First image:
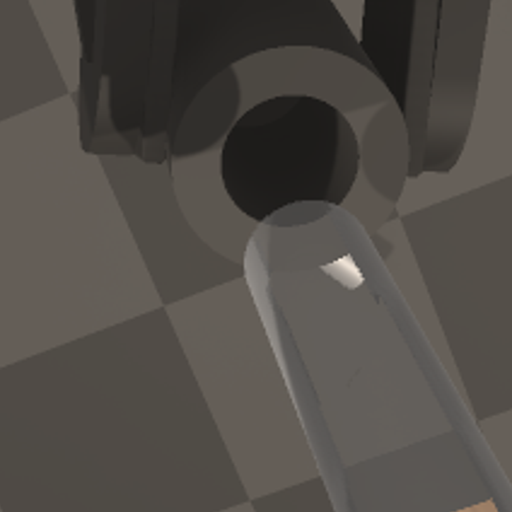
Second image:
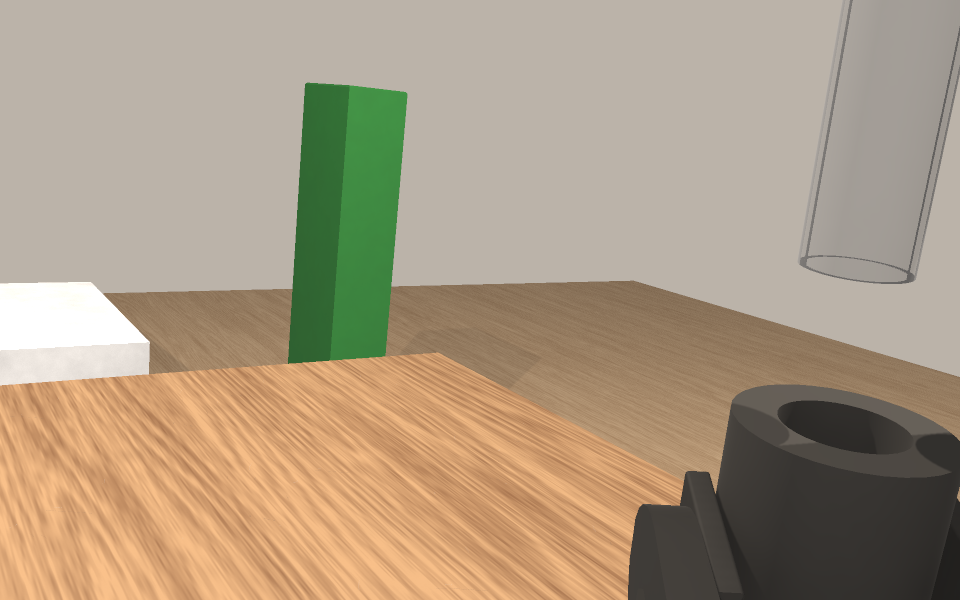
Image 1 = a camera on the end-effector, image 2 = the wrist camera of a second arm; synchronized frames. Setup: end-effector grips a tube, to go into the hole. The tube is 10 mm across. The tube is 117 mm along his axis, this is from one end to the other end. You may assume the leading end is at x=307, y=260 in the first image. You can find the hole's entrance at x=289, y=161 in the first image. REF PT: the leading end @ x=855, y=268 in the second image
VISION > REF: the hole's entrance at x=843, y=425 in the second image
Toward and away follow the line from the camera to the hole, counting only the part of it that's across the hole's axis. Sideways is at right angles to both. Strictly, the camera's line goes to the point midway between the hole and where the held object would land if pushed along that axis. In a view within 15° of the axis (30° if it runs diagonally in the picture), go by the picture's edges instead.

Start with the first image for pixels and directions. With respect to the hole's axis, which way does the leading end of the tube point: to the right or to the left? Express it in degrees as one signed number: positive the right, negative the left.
-1
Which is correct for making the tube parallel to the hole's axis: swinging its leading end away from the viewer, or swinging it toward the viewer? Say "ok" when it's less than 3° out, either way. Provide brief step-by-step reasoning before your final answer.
If it were straight, the tube would be seen about 21° from end-on
It's seen about 21° from end-on
Its rear end leans 21 - 21 = 0°
Final answer: ok
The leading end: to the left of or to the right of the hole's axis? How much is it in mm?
1.7 mm left
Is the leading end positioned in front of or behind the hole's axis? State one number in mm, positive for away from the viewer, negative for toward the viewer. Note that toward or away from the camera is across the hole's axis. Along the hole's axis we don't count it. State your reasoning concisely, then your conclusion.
The first image: leading end at x=307, y=260, hole at x=289, y=161
The second image: leading end at x=855, y=268, hole at x=843, y=425
Let g be the gap along the axis, d the offset away from the first image's camera, and s the offset to the right in the first image
s ≈ -1.7 mm
In the first image it looks 7.7 mm out along the axis: 0.32 g + 0.95 d + 0.01 s = 7.7
In the second image it looks 13.9 mm out along the axis: 0.94 g + 0.21 d - 0.27 s = 13.9
Solving: g = 13.5 mm, d = 3.6 mm
Final answer: 3.6
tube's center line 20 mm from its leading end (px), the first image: x=352, y=354
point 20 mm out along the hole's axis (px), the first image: x=323, y=240
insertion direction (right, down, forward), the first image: [0.05, -0.39, 0.92]
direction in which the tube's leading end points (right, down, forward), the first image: [0.03, -0.38, 0.92]
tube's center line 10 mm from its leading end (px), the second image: x=877, y=157
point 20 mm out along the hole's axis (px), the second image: x=890, y=205
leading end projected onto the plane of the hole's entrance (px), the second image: x=826, y=408
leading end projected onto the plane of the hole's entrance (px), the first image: x=286, y=206
